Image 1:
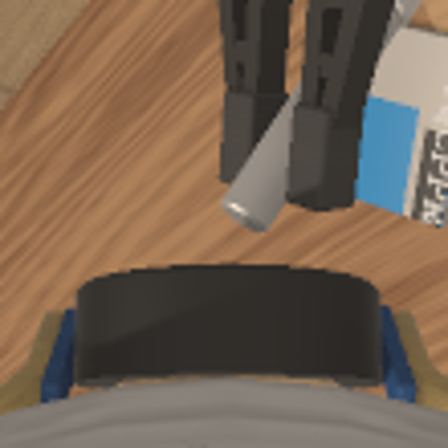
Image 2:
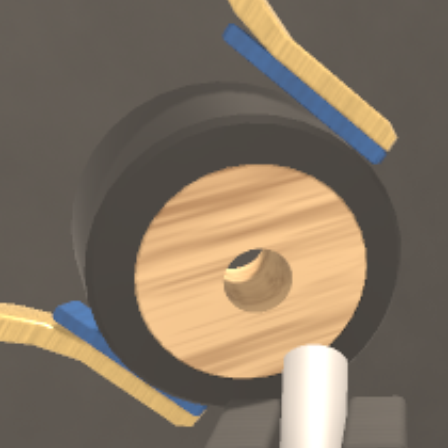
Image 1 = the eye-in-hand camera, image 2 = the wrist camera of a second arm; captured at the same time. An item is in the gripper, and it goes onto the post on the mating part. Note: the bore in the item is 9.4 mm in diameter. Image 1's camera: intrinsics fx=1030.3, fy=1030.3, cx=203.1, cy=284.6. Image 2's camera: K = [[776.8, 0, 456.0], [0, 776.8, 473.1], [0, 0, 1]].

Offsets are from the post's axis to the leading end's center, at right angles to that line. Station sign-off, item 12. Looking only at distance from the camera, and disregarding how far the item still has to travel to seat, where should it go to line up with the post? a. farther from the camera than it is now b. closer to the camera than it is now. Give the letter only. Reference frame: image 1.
a
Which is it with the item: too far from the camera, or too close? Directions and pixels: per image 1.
Too close to the camera, 7 mm.
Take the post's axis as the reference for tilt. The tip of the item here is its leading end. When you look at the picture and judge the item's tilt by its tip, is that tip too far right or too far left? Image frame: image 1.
The tip is too far left.
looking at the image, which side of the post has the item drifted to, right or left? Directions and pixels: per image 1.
right
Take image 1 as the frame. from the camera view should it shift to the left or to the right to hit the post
to the left
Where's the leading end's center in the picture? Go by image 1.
(227, 290)
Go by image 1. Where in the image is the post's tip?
(241, 219)
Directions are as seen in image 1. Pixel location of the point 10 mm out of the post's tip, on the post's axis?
(205, 274)
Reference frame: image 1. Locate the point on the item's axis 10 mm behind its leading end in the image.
(227, 360)
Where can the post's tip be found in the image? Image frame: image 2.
(315, 359)
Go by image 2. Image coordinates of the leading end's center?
(258, 281)
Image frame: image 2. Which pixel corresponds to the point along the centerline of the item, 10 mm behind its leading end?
(239, 248)
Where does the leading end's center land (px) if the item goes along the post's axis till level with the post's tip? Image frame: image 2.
(254, 353)
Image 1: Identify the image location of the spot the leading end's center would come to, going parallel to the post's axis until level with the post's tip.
(269, 225)
